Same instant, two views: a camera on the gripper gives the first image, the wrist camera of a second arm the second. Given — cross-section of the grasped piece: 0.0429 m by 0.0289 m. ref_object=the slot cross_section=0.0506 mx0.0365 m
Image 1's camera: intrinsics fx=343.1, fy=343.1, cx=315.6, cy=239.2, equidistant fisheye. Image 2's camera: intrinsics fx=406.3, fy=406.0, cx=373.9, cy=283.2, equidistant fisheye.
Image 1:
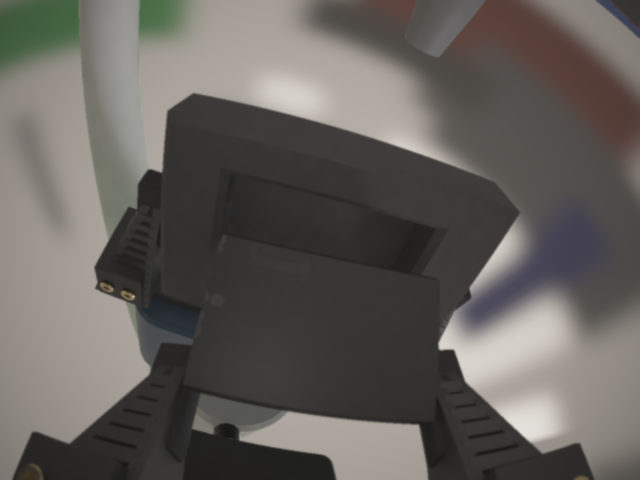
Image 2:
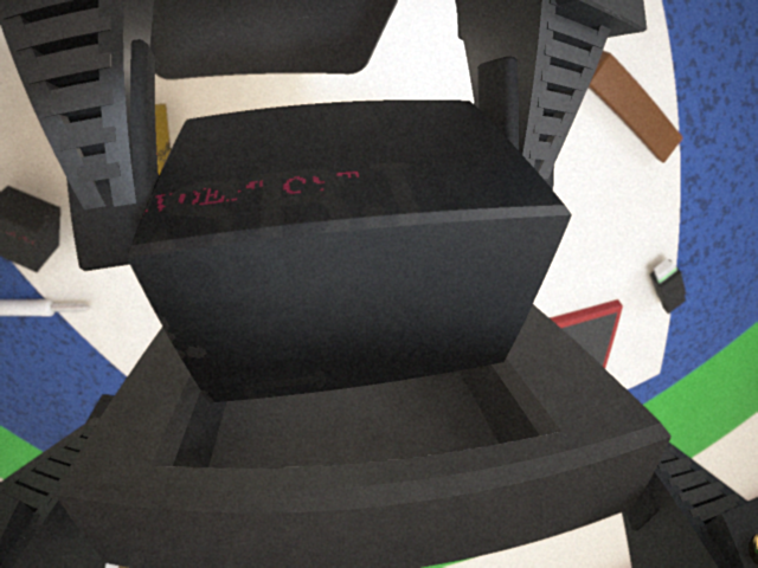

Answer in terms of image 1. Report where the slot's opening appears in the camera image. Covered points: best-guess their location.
[317, 266]

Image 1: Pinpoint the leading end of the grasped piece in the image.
[322, 282]

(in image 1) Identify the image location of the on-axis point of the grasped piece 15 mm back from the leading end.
[312, 347]

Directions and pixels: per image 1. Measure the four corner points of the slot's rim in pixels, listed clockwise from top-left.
[228, 178], [438, 233], [380, 327], [212, 292]

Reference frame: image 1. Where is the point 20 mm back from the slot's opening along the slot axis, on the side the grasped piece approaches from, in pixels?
[316, 328]

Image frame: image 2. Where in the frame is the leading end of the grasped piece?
[346, 309]

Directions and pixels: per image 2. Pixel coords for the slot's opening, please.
[349, 373]

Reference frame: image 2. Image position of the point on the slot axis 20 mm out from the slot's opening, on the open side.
[344, 254]

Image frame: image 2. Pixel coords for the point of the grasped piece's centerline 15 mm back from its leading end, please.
[344, 238]

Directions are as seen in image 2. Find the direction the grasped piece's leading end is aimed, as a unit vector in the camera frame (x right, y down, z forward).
[-0.03, 0.68, 0.73]

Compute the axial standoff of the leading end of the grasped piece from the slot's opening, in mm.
9.6

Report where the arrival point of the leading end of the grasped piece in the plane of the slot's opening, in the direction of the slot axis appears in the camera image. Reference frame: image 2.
[348, 361]

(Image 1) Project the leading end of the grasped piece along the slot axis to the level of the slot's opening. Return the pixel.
[322, 255]

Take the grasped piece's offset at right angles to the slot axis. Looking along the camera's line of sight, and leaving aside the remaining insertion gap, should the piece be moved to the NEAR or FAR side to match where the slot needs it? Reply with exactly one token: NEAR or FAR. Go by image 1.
FAR

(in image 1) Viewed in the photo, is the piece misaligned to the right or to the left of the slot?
Right

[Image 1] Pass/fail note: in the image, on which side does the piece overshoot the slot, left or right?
Right

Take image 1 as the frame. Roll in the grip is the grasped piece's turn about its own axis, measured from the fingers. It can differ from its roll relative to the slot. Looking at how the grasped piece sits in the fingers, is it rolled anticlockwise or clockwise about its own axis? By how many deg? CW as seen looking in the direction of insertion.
9° clockwise

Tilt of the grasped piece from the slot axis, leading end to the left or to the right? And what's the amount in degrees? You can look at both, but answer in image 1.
8° right

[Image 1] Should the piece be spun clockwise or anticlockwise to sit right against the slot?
clockwise

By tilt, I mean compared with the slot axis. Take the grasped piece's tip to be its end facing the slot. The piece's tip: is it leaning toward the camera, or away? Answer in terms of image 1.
toward

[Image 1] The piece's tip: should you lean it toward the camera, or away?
away

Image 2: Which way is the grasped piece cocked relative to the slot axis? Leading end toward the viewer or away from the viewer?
away
